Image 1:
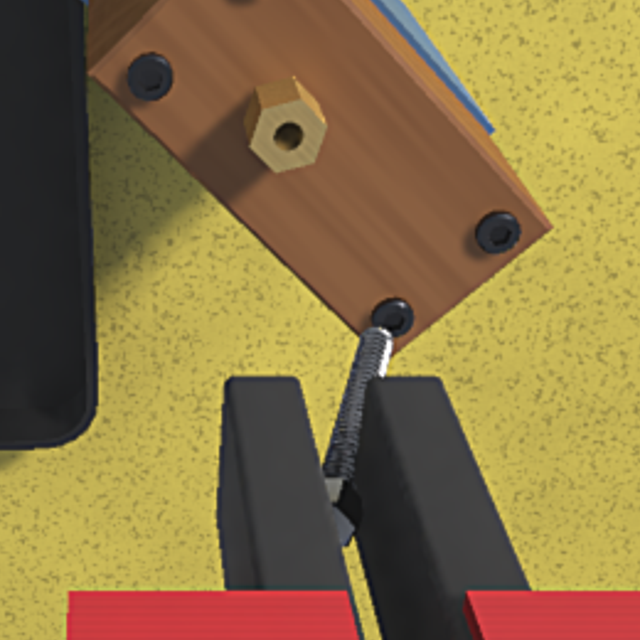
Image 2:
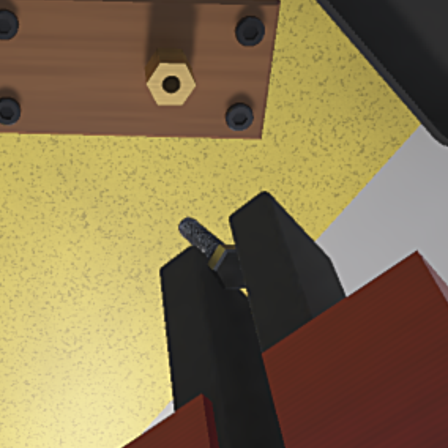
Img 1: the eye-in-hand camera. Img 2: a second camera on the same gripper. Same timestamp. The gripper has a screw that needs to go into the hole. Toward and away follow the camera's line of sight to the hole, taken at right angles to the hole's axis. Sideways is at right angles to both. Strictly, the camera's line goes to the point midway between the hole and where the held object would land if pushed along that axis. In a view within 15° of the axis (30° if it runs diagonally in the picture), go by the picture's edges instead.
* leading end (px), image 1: (376, 339)
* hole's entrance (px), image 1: (288, 136)
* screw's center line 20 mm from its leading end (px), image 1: (335, 487)
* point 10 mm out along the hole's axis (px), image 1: (299, 166)
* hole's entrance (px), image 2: (171, 84)
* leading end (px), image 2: (188, 226)
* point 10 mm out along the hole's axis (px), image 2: (175, 104)
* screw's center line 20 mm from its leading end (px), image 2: (225, 260)
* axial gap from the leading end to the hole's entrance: 51.9 mm
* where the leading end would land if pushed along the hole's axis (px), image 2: (164, 90)
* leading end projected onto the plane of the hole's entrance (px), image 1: (302, 136)
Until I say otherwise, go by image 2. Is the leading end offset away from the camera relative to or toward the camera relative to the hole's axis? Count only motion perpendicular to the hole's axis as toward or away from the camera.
away
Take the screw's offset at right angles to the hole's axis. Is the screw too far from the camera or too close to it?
Too far from the camera, by 0.8 mm.
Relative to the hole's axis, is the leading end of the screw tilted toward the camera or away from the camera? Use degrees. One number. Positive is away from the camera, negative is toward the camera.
+17
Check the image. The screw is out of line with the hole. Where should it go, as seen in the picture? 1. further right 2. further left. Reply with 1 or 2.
1
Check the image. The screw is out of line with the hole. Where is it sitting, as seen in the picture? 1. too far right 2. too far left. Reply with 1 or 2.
2
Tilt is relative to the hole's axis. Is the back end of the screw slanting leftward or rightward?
It slants rightward.
